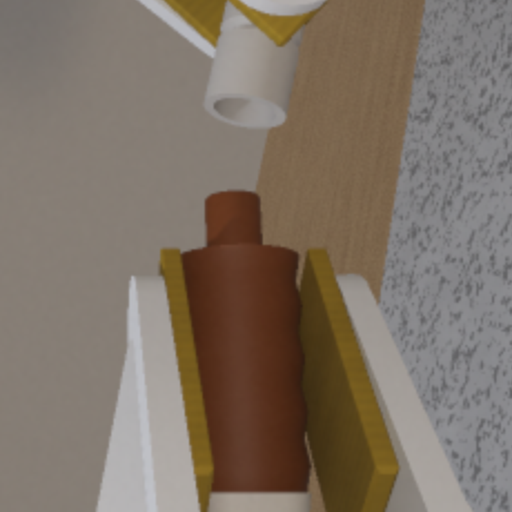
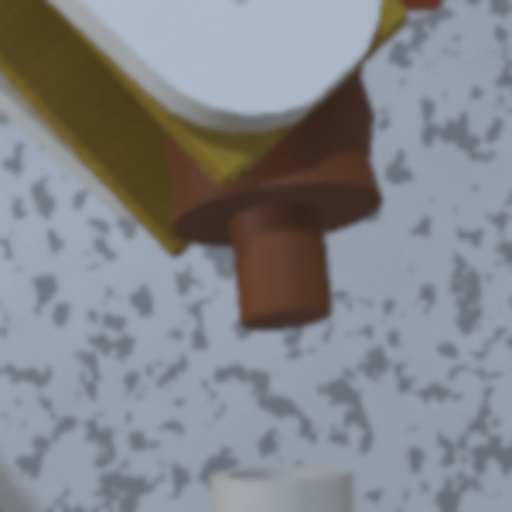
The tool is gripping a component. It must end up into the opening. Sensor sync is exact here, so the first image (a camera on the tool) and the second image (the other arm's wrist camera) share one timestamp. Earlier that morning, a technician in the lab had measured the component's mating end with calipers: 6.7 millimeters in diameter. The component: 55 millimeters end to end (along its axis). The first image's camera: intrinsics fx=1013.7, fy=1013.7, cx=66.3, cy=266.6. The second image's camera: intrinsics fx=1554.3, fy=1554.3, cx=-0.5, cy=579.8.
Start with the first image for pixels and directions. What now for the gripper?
Tilt the component's rear end 13.9 deg left, pivoting on its tip. Shift the component 1 mm left and 1 mm to the near side. Then push it straight in.
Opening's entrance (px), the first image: (244, 111)
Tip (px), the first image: (232, 197)
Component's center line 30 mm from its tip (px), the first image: (242, 447)
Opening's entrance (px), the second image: (281, 473)
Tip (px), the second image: (286, 320)
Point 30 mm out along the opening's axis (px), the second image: (270, 44)
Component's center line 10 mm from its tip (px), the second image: (273, 185)
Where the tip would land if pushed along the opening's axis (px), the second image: (290, 471)
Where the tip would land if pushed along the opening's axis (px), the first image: (249, 115)
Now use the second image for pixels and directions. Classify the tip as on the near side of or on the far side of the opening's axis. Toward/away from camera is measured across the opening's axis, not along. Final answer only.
Far side
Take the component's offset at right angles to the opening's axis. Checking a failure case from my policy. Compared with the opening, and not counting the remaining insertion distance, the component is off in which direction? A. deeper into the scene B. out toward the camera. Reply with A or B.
A
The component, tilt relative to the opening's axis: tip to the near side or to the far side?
Near side
